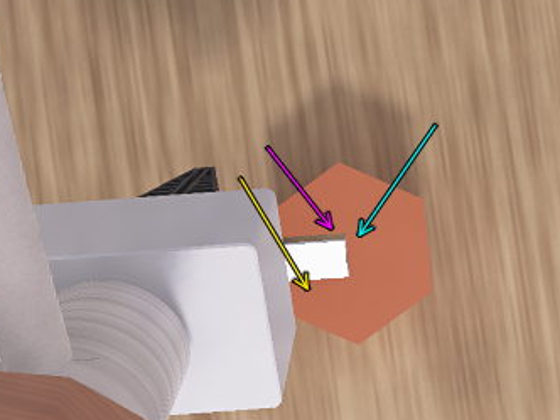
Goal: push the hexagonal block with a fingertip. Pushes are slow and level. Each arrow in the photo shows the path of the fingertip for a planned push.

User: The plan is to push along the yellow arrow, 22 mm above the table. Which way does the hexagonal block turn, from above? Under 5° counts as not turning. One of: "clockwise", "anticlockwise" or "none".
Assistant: anticlockwise
